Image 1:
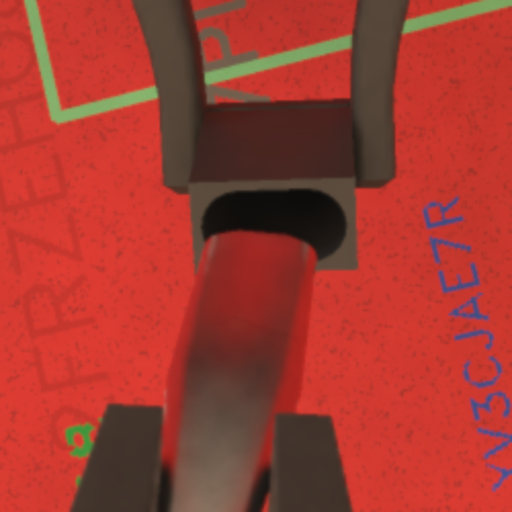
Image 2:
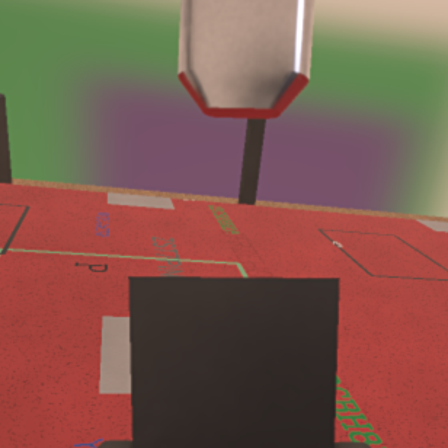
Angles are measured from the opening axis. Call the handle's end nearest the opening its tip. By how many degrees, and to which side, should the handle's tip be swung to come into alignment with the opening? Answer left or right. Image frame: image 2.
3.0 degrees, right

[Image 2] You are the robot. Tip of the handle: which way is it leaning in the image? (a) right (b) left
b

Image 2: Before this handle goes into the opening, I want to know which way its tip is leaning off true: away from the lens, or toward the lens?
Toward the lens

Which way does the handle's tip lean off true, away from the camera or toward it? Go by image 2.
Toward

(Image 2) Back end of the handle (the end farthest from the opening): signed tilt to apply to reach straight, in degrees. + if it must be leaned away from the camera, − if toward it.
-1.6°

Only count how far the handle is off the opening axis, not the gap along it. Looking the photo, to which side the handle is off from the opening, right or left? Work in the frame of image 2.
Right

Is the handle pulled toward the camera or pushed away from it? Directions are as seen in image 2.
pulled
